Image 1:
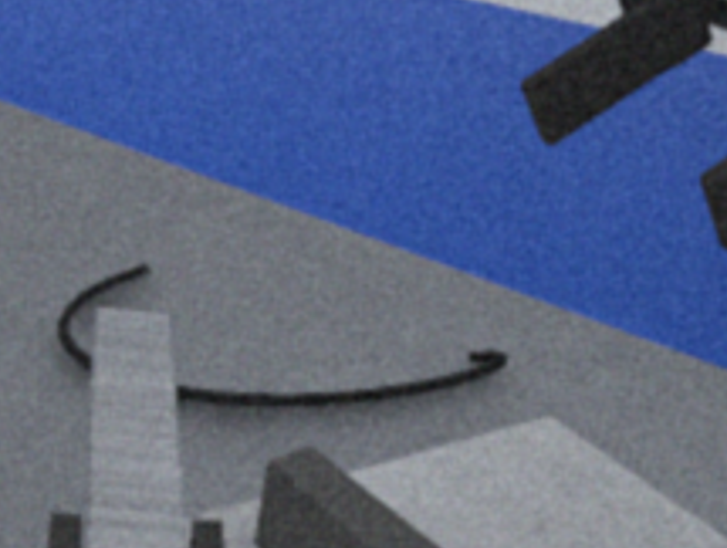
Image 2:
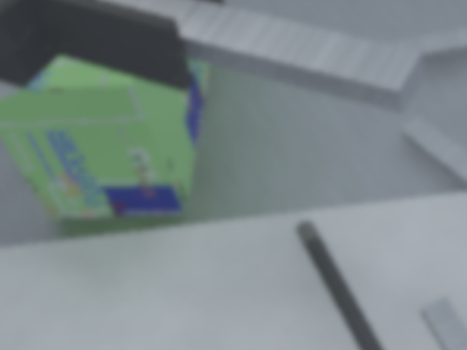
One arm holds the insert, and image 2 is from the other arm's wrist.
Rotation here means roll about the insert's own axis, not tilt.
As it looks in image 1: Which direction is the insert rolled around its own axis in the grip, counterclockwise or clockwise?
clockwise

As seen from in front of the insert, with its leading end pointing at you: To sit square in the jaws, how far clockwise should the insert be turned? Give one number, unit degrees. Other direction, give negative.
5
